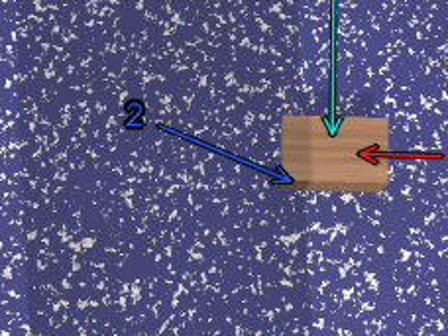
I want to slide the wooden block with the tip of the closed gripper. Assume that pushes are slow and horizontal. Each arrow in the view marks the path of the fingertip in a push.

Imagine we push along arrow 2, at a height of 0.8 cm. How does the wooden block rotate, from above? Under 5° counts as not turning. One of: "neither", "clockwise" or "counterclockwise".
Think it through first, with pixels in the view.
The push goes from [158, 125] to [290, 180].
In the view, it goes mostly right.
The center of mass is at [332, 154].
The push's line passes below the center of mass.
Pushing right, below the center of mass, turns it counterclockwise.
Answer: counterclockwise
